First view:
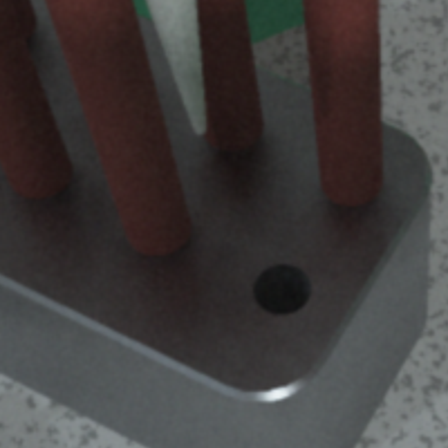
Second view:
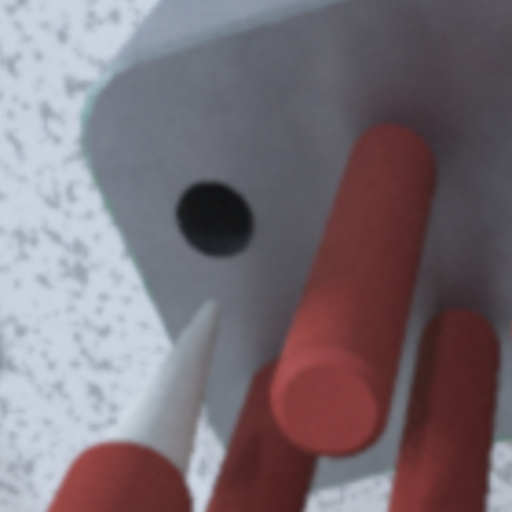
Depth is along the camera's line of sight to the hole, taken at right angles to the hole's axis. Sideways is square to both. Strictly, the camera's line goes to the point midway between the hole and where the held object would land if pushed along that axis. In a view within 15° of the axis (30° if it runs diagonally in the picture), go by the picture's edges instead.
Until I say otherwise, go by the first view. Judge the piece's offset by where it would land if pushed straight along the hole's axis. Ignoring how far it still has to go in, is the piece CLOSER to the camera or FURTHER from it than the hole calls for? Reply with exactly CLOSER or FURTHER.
FURTHER
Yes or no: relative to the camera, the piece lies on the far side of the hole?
Yes
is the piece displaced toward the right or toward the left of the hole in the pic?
toward the left
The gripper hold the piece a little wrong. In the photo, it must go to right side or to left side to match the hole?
Right side
